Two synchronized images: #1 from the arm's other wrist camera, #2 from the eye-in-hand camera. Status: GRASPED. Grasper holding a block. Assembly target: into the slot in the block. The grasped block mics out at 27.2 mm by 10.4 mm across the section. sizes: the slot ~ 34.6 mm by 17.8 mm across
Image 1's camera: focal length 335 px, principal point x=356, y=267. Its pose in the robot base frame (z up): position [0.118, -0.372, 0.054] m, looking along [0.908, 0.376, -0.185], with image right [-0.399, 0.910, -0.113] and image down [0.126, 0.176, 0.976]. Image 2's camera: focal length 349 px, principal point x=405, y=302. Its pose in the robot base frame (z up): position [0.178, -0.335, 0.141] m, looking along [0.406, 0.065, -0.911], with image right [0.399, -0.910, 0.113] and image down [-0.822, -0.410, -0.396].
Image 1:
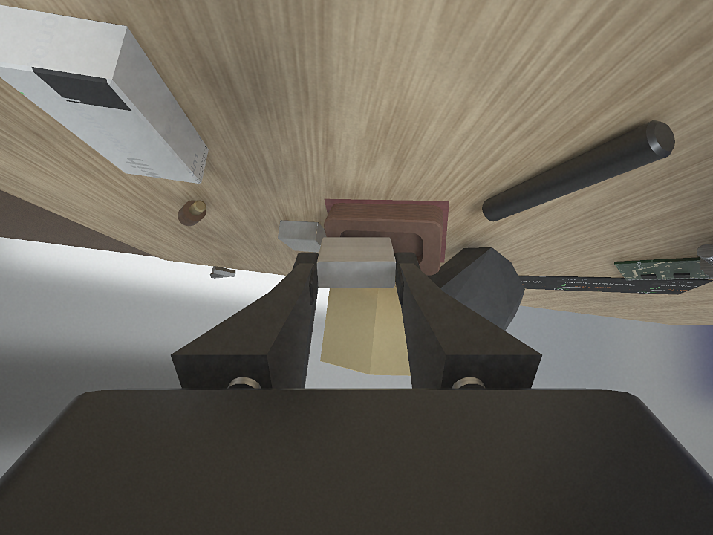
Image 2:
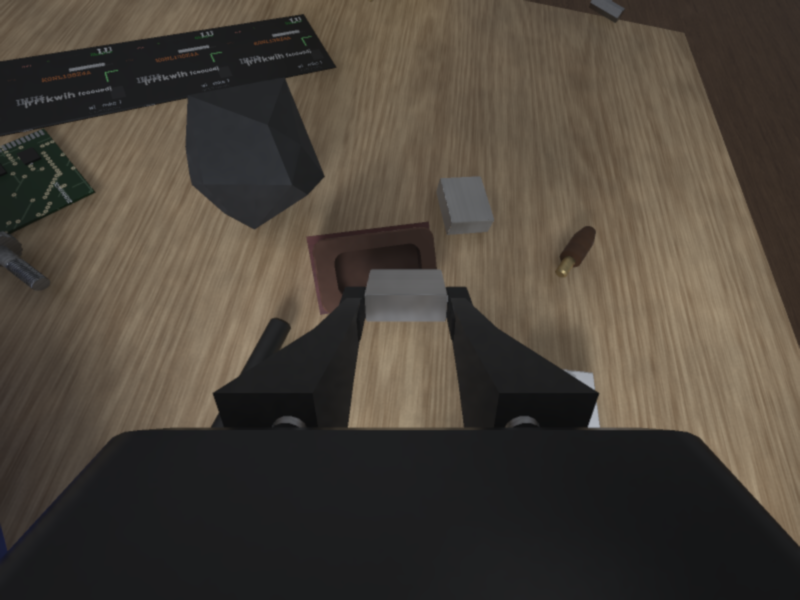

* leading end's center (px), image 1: x=356, y=249
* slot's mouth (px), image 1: x=380, y=248
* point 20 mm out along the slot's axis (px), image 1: x=372, y=282
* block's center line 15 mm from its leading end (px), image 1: x=356, y=266
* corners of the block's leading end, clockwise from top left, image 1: x=322, y=237, x=390, y=237, x=389, y=260, x=323, y=260
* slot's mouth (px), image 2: x=380, y=270
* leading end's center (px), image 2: x=405, y=281
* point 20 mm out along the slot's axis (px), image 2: x=388, y=276
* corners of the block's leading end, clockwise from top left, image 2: x=370, y=269, x=441, y=269, x=440, y=293, x=371, y=293
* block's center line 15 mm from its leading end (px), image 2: x=405, y=299
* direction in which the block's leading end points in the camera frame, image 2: [0.00, -0.47, 0.88]
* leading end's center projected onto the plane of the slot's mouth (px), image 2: x=402, y=279
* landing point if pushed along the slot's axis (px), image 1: x=360, y=238

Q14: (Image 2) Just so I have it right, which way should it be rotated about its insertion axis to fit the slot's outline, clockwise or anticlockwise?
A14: Anticlockwise

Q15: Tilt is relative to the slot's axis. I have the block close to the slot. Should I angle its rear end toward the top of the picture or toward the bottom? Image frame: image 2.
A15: Top

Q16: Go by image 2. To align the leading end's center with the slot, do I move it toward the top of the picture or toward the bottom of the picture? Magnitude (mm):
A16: 3.9 mm up

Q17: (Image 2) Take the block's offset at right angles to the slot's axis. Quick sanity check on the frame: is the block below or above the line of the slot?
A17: Below

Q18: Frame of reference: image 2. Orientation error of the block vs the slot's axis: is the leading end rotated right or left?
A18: right

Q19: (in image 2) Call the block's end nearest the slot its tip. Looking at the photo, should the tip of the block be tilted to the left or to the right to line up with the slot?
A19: To the left.

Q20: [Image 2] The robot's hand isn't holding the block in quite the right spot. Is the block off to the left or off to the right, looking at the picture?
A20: It's off to the right.

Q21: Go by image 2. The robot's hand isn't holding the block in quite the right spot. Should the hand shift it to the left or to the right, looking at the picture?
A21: It should shift it to the left.

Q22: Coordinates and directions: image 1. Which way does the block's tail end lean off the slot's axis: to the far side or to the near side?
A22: near side

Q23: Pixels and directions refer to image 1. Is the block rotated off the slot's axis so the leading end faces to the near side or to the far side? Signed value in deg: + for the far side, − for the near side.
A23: 19
